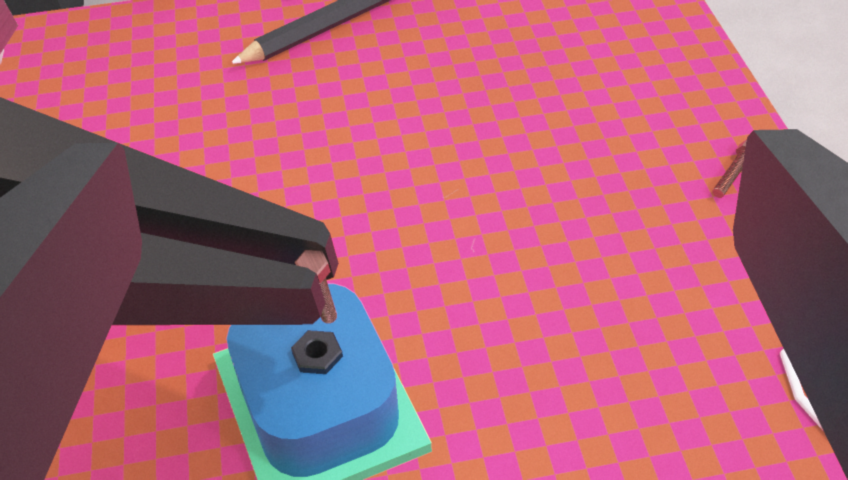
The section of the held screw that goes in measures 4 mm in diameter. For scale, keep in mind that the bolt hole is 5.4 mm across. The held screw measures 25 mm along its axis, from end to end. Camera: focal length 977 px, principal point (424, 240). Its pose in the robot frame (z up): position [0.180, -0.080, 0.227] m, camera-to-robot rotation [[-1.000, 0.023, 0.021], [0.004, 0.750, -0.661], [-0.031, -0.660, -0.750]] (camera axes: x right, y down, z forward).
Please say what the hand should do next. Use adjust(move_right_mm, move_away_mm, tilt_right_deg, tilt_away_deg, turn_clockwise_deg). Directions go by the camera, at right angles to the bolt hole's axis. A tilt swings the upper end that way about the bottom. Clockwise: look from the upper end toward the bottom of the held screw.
adjust(-4.5, 3.8, 4, 8, 0)
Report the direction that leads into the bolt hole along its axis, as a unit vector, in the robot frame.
[0.00, 0.00, -1.00]
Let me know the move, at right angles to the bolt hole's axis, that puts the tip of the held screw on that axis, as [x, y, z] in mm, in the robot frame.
[5.2, -2.8, 0.0]
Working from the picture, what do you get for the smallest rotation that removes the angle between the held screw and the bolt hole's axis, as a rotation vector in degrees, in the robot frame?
[9, -2, 0]
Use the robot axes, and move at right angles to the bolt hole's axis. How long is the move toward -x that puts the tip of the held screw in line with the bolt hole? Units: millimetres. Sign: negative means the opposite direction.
-5.2
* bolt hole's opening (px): (316, 348)
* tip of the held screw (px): (329, 316)
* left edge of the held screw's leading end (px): (321, 318)
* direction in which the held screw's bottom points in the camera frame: [0.07, 0.53, 0.84]
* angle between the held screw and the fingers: 90°
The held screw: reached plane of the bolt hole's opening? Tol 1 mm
no
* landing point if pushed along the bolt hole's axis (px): (336, 357)
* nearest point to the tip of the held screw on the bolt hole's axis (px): (308, 307)
